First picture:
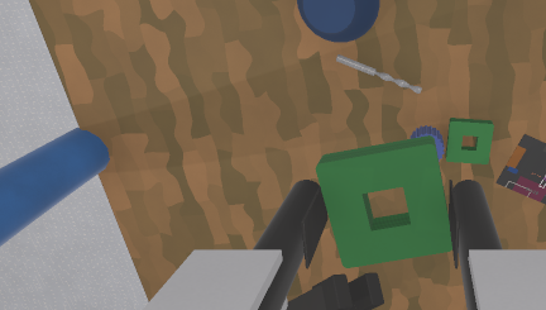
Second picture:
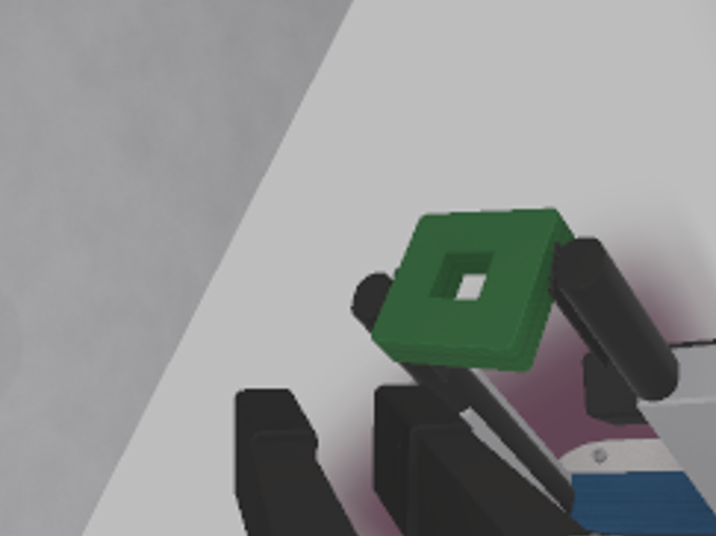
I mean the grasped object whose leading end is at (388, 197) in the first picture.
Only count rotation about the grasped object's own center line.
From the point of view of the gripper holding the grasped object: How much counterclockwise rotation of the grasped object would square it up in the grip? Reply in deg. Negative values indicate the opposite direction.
-11

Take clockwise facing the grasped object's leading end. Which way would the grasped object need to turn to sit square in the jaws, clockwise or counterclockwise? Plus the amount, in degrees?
11 degrees counterclockwise
